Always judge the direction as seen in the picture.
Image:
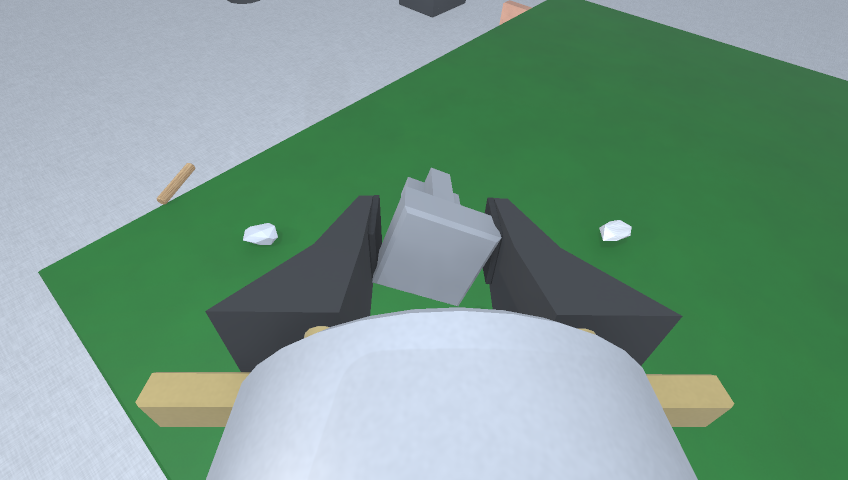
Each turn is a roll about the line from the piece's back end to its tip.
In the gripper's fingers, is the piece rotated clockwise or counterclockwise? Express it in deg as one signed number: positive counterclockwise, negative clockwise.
-20
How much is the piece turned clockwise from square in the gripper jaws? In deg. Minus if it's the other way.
20
